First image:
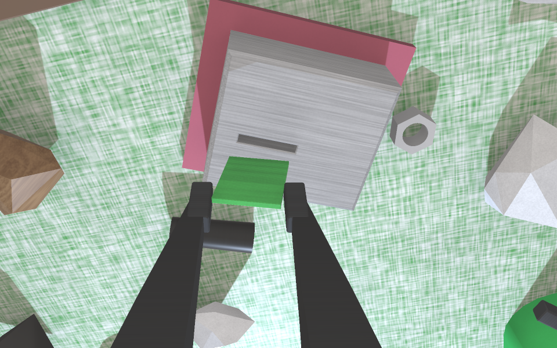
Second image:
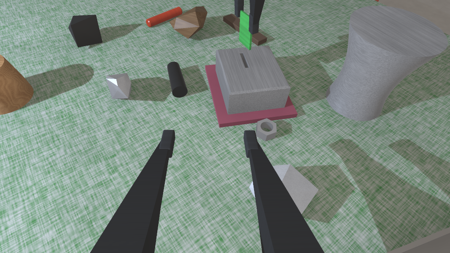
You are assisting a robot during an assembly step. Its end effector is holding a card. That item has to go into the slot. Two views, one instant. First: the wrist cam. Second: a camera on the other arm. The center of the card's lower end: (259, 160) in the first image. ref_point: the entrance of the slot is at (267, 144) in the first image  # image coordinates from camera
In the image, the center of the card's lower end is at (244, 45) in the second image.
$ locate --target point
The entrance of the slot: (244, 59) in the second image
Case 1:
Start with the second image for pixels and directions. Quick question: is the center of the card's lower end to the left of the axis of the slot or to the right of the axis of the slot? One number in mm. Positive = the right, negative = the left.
-1.3
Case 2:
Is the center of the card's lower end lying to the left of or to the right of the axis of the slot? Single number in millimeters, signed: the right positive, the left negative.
-1.3
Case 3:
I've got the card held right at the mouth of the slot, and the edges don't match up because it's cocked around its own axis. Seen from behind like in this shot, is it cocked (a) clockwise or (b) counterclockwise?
b
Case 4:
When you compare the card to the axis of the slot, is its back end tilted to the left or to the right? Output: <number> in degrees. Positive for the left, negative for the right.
3
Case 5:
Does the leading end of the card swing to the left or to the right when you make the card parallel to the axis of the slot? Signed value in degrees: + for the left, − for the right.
3
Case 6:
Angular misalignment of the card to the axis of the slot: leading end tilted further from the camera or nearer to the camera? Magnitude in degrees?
nearer, 9 degrees
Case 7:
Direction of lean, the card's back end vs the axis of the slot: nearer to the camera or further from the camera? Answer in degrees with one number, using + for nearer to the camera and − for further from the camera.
-9
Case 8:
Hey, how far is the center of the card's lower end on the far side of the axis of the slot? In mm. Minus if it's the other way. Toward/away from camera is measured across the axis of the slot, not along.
3.7
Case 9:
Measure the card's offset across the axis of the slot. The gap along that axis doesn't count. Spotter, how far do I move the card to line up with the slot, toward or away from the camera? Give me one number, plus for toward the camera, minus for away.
+3.7 mm
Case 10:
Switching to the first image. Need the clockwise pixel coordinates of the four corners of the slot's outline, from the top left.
(239, 134), (297, 145), (295, 153), (237, 142)
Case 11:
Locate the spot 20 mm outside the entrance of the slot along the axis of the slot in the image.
(269, 167)
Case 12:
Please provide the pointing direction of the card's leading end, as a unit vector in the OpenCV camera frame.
[0.11, -0.48, 0.87]
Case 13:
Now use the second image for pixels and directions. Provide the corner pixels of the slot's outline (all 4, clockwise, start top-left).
(239, 52), (243, 52), (248, 67), (245, 67)
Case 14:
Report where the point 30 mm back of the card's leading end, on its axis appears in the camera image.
(246, 16)
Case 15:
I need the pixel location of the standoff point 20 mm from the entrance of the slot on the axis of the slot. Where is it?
(246, 44)
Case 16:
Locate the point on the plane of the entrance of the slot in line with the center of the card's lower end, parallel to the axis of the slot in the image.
(243, 57)
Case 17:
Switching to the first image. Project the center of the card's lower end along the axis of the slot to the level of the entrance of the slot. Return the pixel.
(258, 142)
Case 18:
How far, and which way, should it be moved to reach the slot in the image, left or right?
3.8 mm right
